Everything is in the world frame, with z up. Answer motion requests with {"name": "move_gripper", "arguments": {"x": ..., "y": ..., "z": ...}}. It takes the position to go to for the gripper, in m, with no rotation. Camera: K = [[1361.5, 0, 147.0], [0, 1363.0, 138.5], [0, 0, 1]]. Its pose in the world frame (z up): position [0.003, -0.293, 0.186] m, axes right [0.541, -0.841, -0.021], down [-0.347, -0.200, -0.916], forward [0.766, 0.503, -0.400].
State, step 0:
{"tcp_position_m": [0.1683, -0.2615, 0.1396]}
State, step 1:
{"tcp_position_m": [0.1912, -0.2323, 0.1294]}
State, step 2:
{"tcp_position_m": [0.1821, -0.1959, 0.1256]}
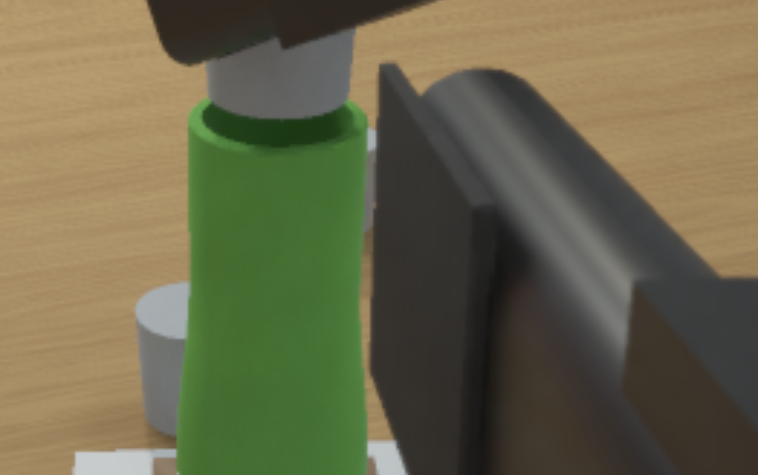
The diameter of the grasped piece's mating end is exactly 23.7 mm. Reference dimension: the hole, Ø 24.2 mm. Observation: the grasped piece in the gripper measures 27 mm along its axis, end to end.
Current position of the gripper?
[0.1821, -0.1959, 0.1256]
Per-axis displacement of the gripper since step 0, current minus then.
[0.0138, 0.0656, -0.0140]
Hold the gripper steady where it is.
{"name": "move_gripper", "arguments": {"x": 0.1821, "y": -0.1959, "z": 0.1256}}
